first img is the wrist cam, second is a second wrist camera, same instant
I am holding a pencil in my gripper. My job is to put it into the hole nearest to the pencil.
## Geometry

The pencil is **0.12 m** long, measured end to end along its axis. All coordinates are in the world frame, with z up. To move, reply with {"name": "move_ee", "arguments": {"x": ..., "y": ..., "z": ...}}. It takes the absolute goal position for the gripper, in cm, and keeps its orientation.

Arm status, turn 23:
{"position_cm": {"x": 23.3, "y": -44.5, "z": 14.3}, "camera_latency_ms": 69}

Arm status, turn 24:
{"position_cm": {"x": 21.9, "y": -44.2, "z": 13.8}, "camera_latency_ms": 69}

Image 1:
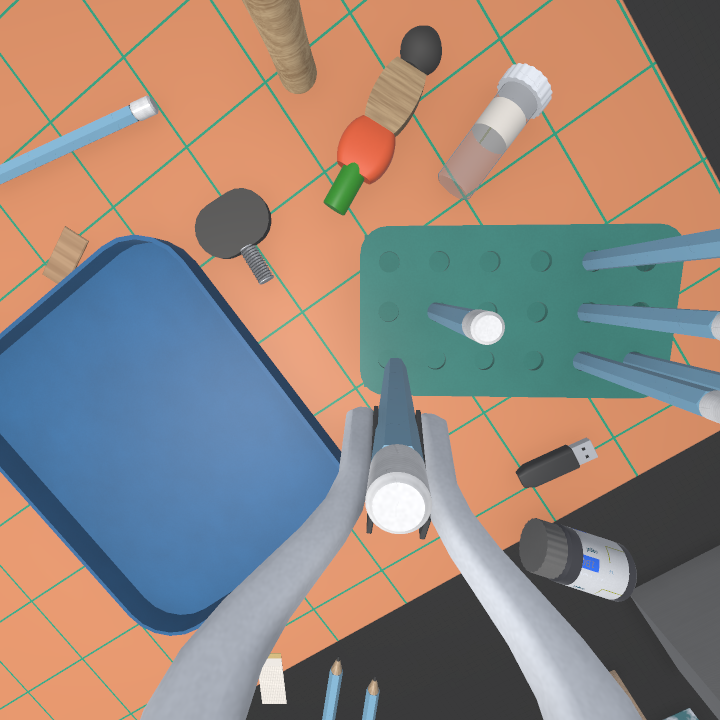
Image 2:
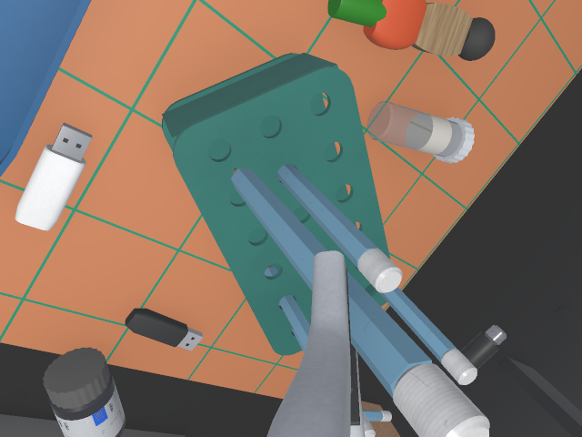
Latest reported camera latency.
69 ms

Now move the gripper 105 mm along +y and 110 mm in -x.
{"name": "move_ee", "arguments": {"x": 10.9, "y": -33.7, "z": 13.8}}
